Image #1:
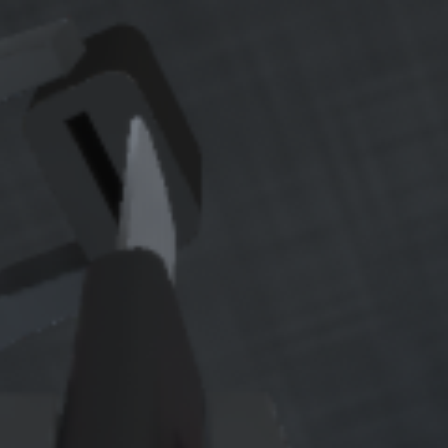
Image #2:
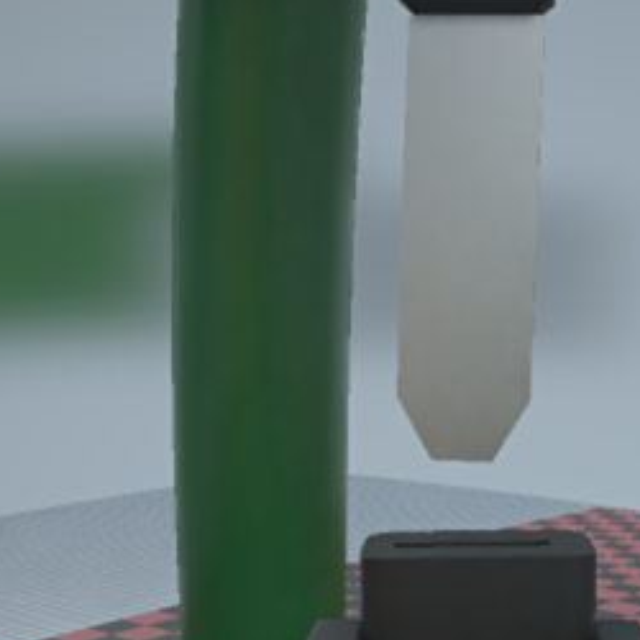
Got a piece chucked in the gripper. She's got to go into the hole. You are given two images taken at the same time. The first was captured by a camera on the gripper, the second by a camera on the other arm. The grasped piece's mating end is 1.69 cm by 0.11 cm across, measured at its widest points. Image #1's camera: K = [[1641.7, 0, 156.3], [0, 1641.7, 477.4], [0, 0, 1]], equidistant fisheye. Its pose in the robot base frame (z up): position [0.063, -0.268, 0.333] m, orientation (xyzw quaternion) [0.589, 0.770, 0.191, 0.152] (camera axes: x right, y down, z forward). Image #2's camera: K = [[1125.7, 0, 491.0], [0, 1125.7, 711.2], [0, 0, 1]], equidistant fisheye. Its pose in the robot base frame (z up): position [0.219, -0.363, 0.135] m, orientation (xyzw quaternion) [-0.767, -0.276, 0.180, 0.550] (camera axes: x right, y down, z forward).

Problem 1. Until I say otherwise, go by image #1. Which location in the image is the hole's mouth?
(104, 174)
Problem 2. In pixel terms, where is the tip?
(154, 158)
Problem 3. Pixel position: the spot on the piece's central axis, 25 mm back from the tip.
(151, 220)
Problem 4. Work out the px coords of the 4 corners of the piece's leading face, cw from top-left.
(145, 133), (148, 131), (164, 184), (160, 185)
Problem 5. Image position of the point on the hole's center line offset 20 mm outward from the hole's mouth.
(96, 215)
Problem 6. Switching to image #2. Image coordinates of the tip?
(461, 461)
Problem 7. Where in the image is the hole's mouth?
(473, 543)
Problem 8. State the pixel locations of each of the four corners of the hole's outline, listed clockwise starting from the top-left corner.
(394, 542), (550, 540), (553, 545), (393, 547)
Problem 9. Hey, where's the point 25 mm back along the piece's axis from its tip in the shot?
(467, 265)
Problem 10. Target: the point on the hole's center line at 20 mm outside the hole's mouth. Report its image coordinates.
(471, 379)
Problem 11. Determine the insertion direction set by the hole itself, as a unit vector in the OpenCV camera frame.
[0.01, 0.94, 0.33]
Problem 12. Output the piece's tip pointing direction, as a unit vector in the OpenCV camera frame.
[-0.03, 0.94, 0.34]
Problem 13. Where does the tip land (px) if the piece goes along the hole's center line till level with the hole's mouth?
(462, 531)
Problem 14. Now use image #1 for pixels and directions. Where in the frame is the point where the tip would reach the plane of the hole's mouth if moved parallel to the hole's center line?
(156, 141)
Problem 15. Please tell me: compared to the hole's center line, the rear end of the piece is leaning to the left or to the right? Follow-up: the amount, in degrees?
1° right
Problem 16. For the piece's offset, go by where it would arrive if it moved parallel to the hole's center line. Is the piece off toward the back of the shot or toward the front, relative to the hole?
Toward the front
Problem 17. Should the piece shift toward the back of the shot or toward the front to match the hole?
Toward the back
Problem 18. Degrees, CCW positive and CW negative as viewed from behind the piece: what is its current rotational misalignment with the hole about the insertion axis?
-9°
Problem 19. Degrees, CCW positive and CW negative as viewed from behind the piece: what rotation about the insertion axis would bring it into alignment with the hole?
9°
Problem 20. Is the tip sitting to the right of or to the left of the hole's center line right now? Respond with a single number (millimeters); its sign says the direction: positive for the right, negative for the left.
+7
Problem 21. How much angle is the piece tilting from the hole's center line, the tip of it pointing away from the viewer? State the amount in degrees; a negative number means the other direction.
-2
